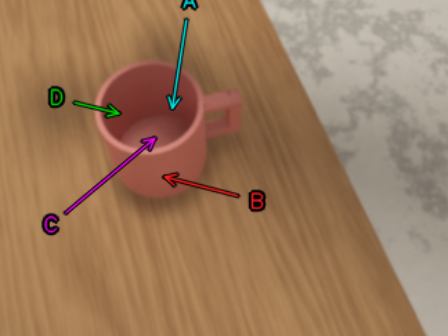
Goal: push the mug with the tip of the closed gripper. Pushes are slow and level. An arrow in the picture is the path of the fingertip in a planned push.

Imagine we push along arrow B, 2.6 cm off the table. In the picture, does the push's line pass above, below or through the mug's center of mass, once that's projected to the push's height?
Below it

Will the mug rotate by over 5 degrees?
Yes.
